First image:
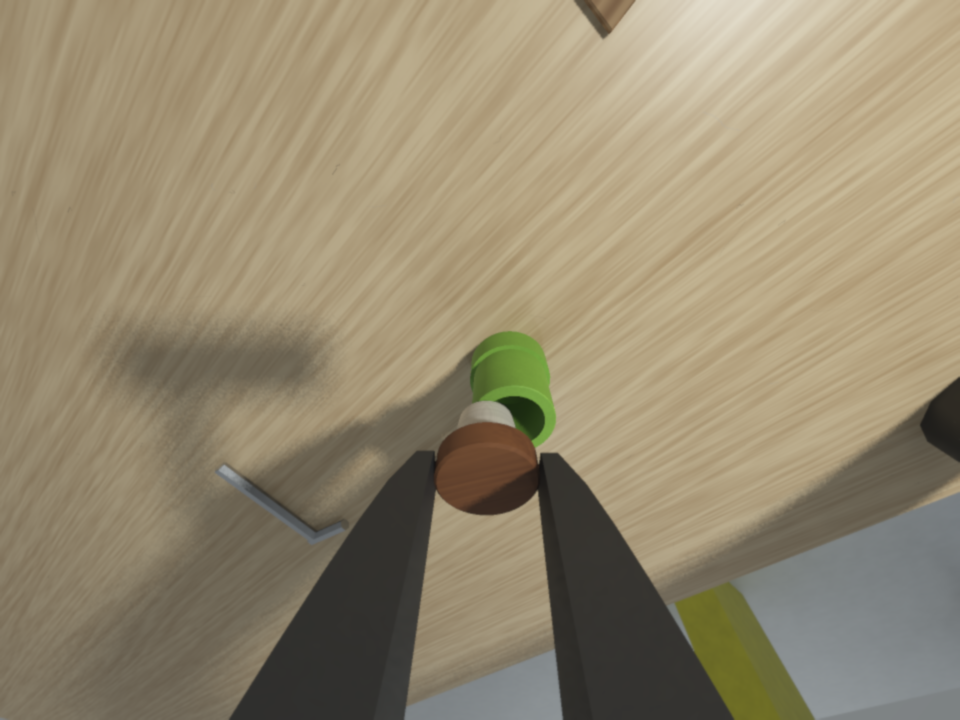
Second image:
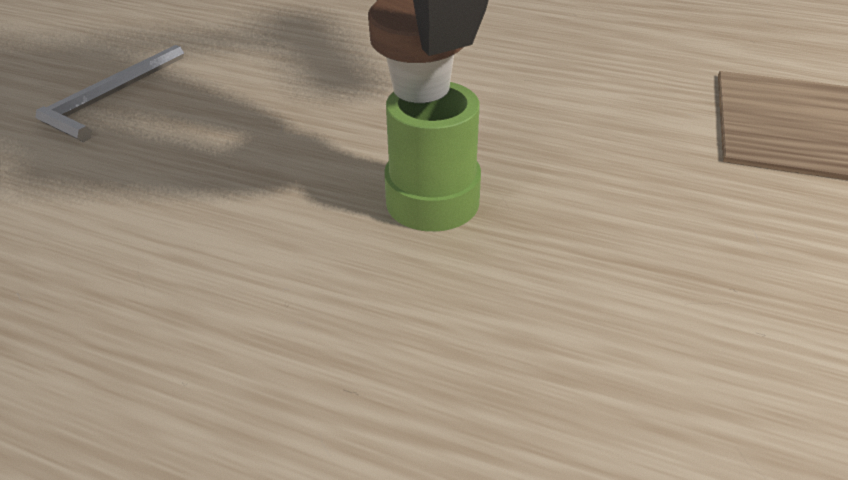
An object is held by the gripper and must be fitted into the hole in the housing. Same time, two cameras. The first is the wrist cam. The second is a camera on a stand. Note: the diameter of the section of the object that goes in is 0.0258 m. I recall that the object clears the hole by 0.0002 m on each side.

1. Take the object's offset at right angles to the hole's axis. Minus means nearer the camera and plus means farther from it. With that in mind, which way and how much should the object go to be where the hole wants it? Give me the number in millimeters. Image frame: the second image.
-10 mm
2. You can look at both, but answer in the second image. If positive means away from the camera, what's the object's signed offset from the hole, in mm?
+10 mm
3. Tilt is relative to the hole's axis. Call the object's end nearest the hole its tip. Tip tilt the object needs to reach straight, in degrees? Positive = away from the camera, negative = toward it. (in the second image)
-2°
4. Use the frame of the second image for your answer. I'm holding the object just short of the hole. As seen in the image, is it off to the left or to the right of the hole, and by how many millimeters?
To the left, 4 mm
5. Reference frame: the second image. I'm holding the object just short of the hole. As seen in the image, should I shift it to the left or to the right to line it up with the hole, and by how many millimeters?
To the right, 4 mm
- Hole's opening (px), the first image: [513, 421]
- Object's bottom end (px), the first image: [486, 421]
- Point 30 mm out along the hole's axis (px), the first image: [518, 477]
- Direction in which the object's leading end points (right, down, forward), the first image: [-0.01, -0.54, 0.84]
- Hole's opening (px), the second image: [432, 102]
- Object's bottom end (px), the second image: [421, 87]
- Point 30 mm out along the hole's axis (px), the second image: [432, 26]
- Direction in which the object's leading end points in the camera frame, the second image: [0.03, 0.72, 0.69]
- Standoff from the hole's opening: 0.001 m
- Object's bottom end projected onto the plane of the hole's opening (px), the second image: [421, 88]
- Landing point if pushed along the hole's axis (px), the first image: [486, 421]
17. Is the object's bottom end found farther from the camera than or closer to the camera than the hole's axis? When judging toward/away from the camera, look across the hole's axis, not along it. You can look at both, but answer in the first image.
Closer
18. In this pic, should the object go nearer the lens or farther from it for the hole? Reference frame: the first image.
Farther
